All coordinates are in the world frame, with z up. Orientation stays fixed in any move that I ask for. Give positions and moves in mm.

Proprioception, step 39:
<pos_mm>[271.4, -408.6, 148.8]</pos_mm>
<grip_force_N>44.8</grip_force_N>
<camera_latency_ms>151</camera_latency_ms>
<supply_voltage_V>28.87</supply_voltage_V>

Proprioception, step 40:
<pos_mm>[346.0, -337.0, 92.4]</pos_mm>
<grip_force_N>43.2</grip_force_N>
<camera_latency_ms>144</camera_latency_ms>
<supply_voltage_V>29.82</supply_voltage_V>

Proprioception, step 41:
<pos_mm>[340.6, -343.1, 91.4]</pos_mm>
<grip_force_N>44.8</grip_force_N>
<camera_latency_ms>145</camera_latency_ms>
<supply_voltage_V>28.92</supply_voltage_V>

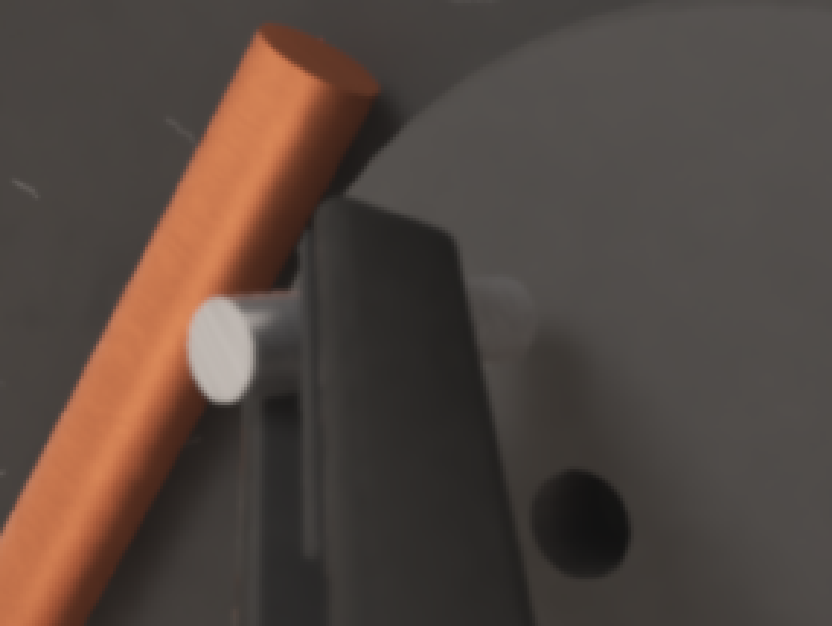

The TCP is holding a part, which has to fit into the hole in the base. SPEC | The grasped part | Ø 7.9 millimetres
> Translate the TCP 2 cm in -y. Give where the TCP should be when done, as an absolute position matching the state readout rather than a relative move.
[340.6, -363.1, 91.4]
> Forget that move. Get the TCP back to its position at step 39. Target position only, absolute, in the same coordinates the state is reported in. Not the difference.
[271.4, -408.6, 148.8]
